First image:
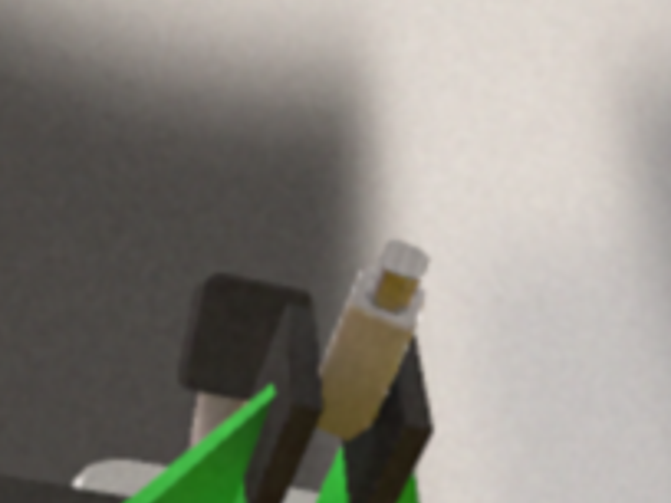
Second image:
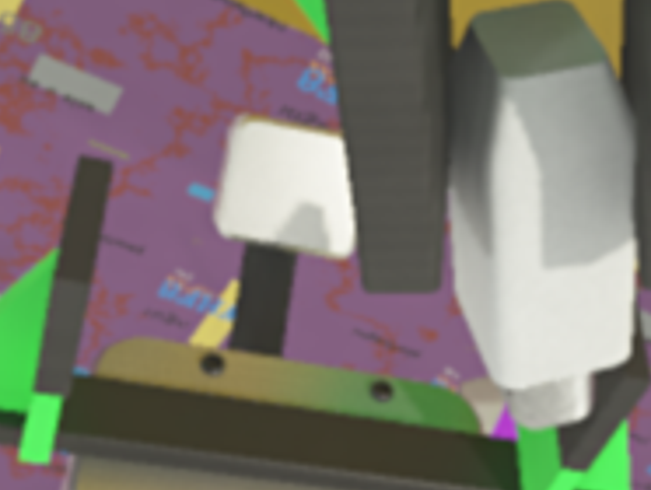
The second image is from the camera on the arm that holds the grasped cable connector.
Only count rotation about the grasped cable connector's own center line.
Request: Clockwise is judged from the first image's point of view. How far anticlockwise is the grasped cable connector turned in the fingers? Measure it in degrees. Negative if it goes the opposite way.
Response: -18

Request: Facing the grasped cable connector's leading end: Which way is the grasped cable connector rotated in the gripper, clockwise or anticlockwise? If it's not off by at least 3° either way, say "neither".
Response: Clockwise
